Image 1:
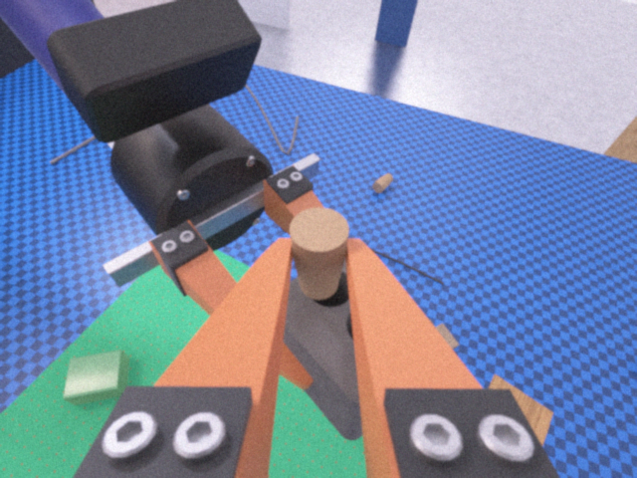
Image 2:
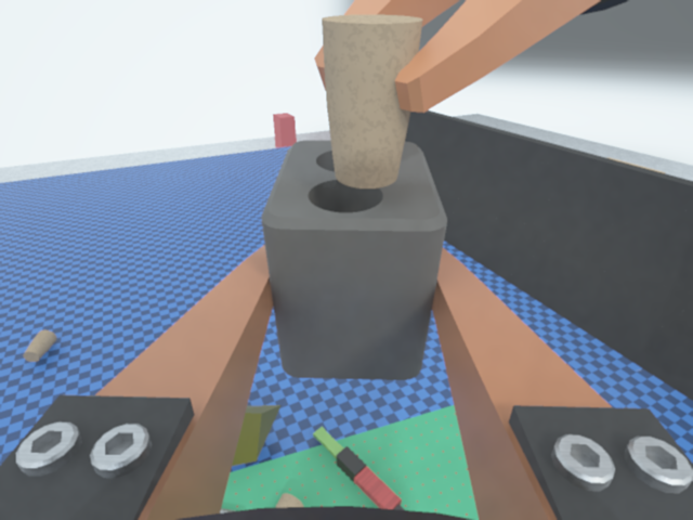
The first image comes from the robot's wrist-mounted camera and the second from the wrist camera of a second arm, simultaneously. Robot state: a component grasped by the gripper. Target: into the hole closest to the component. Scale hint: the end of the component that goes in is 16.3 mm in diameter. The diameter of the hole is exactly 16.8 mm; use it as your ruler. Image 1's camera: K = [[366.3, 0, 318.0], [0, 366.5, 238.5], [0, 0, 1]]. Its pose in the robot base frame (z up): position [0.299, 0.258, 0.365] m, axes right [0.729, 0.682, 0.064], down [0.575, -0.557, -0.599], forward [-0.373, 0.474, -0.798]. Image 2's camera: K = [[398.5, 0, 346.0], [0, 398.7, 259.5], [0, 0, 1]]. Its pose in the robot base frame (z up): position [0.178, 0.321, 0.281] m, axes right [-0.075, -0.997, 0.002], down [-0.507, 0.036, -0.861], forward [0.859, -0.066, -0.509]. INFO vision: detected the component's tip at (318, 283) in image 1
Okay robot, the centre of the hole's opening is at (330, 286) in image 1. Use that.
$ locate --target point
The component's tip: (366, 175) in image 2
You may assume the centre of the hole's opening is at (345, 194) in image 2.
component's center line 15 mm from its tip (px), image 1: (319, 257)
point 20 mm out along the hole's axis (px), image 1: (332, 252)
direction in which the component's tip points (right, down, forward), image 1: [0.00, 0.65, 0.76]
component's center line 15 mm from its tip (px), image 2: (368, 101)
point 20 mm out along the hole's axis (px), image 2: (345, 101)
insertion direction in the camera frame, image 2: [0.00, 0.81, 0.58]
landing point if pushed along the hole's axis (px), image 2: (365, 197)
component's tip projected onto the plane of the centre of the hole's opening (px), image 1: (318, 291)
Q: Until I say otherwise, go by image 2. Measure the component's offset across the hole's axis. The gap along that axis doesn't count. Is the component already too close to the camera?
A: Yes
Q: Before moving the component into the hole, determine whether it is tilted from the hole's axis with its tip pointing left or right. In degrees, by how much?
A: 0 degrees
